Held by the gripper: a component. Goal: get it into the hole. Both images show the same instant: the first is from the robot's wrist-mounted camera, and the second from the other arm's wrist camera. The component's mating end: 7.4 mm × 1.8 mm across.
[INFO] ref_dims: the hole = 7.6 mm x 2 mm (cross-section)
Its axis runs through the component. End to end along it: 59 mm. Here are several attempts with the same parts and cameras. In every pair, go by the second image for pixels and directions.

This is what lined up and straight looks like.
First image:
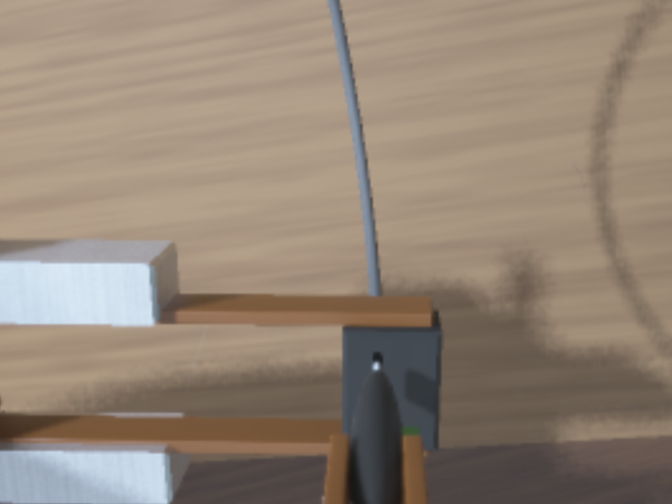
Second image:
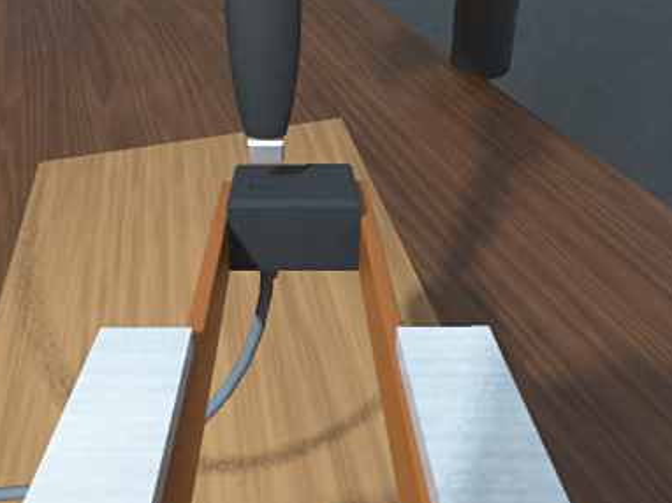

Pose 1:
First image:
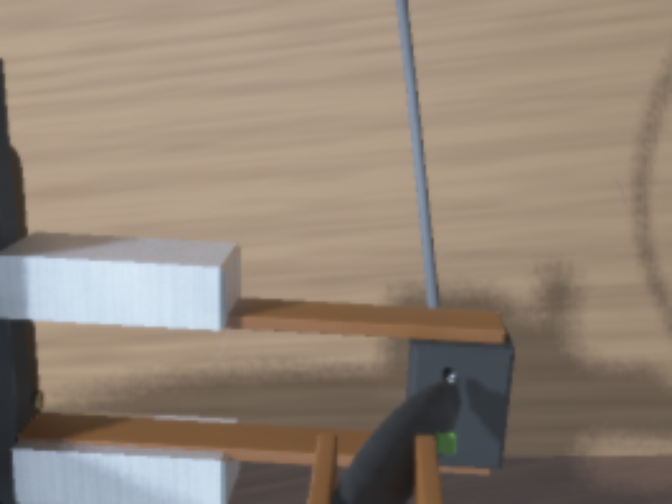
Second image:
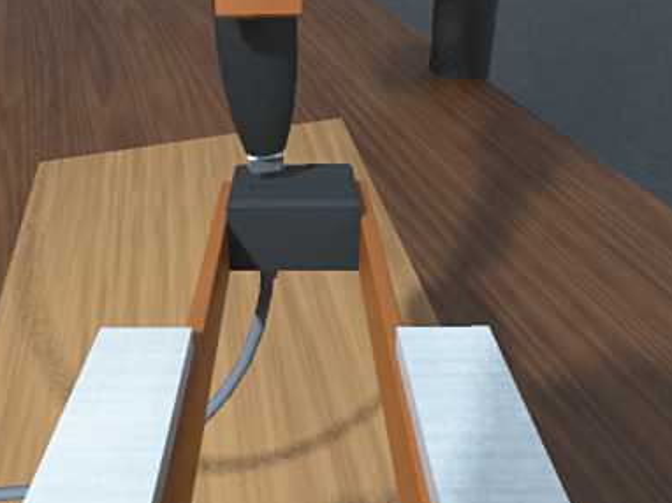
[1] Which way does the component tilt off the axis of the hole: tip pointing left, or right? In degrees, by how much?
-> right, 2 degrees
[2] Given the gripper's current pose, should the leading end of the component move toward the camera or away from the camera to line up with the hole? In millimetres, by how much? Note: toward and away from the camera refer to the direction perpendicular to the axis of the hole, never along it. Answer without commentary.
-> toward, 1.7 mm
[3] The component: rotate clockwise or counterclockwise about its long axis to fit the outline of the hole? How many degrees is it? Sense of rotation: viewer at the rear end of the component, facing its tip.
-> clockwise, 8 degrees
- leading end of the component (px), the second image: (266, 169)
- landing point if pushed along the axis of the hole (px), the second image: (267, 183)

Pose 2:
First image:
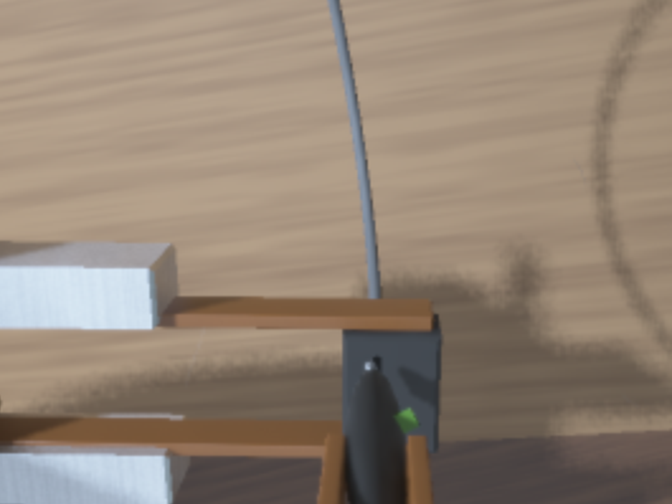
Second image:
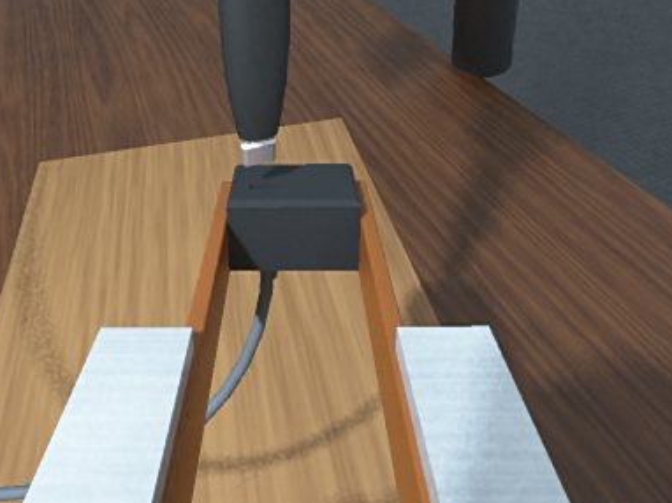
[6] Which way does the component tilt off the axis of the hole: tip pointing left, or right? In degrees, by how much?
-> 0 degrees
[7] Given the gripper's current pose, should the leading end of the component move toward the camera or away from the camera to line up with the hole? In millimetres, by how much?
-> toward, 0.1 mm
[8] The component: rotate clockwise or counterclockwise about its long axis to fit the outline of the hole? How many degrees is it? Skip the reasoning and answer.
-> clockwise, 29 degrees
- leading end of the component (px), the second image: (259, 162)
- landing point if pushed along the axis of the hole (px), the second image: (259, 186)

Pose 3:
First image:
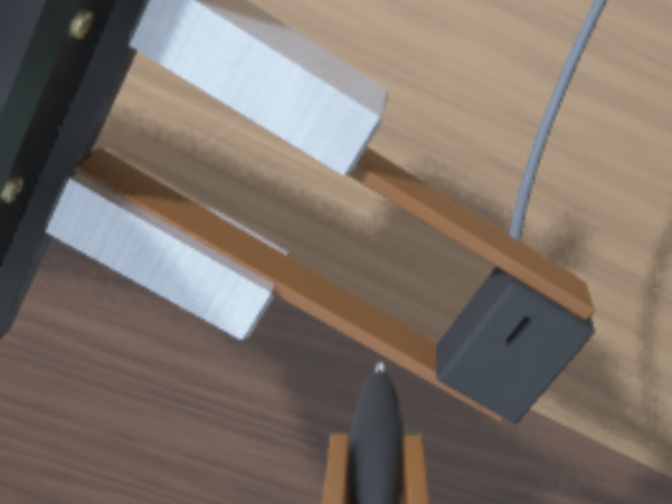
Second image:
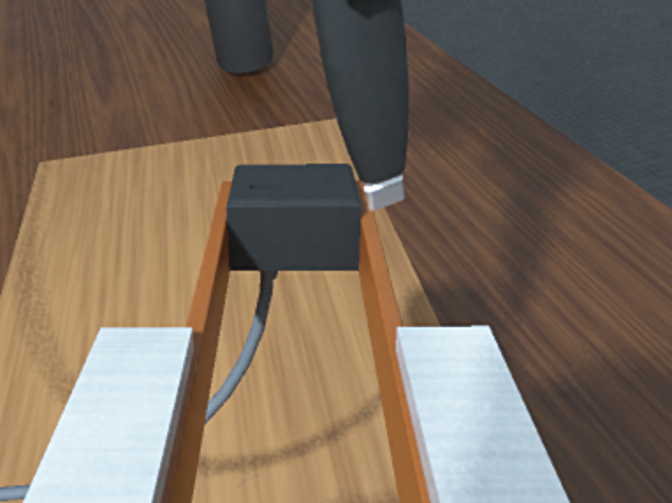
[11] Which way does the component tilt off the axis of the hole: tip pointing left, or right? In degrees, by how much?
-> right, 10 degrees
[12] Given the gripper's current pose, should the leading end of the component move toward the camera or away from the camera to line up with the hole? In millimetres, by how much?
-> away, 18.3 mm
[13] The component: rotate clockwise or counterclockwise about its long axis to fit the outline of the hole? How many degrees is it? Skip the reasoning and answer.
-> clockwise, 20 degrees
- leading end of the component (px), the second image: (386, 203)
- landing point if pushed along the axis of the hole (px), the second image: (385, 231)
